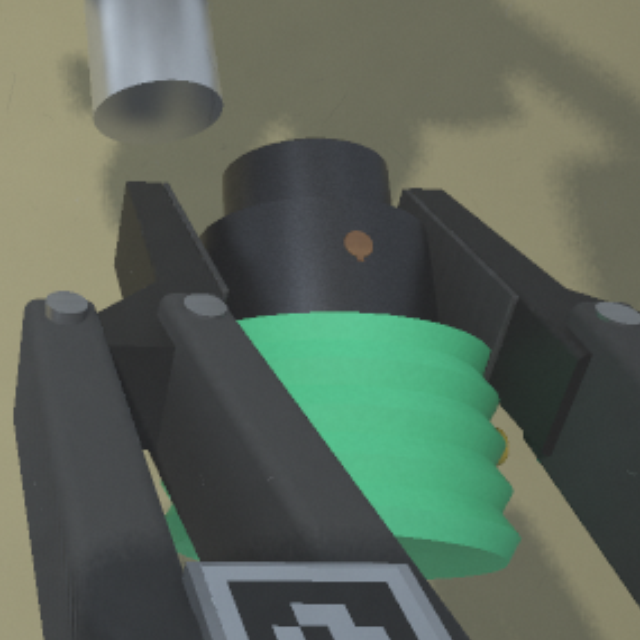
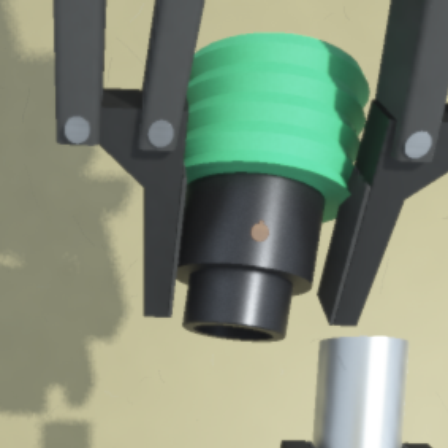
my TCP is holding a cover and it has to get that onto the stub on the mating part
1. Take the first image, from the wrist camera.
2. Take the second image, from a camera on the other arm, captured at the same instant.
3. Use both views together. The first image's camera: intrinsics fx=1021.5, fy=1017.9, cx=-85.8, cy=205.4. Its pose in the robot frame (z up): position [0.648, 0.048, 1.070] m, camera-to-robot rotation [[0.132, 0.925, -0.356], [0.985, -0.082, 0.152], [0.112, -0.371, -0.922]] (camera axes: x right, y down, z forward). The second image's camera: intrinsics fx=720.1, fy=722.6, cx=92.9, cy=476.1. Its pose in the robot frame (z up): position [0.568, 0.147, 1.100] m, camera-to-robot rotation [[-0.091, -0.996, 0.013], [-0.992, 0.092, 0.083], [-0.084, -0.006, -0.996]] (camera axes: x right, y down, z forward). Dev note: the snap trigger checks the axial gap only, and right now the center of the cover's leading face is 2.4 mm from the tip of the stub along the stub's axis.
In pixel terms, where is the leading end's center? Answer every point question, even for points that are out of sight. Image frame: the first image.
[302, 175]

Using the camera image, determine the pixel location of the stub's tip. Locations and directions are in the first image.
[157, 114]

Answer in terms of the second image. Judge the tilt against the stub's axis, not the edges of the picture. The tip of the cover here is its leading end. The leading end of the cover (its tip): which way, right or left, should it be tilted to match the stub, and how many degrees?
Right, 5°

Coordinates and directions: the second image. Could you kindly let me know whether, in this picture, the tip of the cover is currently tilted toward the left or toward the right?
The tip is tilted toward the left.

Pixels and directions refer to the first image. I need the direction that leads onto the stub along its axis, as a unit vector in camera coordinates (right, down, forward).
[0.01, -0.90, 0.43]

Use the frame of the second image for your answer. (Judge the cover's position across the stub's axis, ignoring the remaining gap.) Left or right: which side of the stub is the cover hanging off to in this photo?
left

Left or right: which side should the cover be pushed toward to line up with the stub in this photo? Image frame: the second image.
right

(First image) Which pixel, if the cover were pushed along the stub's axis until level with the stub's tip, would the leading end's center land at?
[300, 160]

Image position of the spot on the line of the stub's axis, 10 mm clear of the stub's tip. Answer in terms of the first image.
[164, 179]

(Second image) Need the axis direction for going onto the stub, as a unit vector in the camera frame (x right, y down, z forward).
[-0.05, 1.00, 0.06]

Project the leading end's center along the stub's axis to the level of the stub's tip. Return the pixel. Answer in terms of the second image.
[232, 344]

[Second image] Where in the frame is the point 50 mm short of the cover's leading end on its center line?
[268, 98]

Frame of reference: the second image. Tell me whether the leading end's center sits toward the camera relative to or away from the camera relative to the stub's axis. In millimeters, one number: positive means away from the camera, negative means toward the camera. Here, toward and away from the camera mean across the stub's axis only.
6

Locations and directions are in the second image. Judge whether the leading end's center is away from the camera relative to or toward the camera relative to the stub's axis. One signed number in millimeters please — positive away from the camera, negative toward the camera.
6

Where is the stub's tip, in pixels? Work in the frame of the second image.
[363, 342]

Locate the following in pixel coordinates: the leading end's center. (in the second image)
[233, 332]
